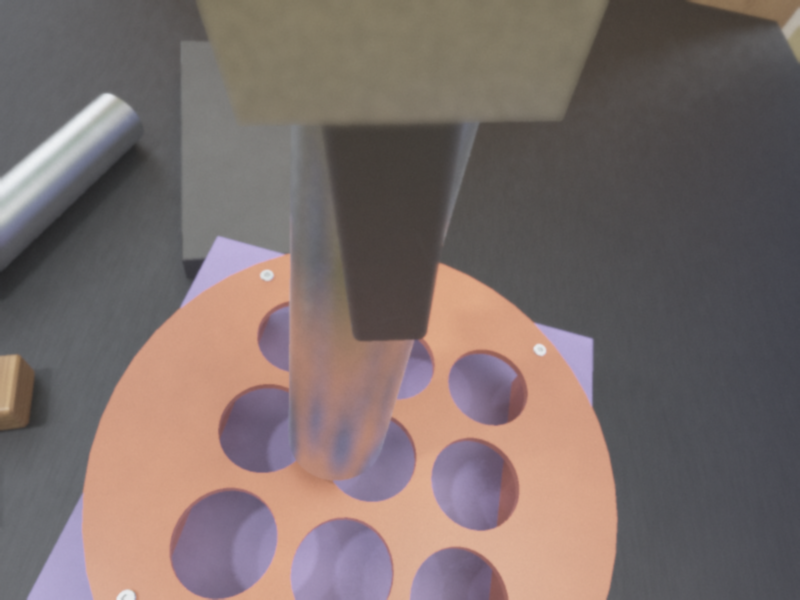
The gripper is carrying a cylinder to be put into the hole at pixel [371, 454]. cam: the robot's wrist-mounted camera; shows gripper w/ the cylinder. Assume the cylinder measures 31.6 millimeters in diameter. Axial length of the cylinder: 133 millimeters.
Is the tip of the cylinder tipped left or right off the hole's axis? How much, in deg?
Right, 3°
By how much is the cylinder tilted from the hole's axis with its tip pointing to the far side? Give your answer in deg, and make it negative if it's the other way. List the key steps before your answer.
Tip at (336, 434)
50 mm back along its center line: (349, 348)
If it were straight, that would be at (350, 370)
The difference has a component of 21.7 px to the far side
At about 3.44 px/mm, that's 21.7 / 3.44 = 6.3 mm
Its upper end leans asin(6.3 / 50) = 7° that way, so its tip points to the near side
Answer: -7
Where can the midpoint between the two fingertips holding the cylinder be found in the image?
(384, 200)
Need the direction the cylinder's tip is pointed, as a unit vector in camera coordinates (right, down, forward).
[-0.16, 0.64, 0.75]
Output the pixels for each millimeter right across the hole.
2.9
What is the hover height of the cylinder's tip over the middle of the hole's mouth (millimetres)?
8.9 mm
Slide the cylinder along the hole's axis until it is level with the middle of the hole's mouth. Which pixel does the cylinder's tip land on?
(334, 443)
